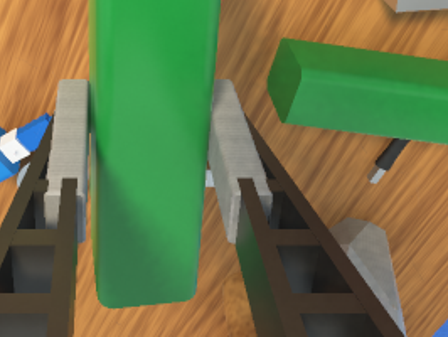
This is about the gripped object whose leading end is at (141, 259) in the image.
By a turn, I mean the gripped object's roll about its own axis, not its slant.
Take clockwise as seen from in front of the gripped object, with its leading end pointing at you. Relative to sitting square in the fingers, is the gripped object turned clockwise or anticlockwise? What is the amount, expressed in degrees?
6° clockwise
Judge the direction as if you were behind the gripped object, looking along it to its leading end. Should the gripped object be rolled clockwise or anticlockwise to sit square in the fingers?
Clockwise
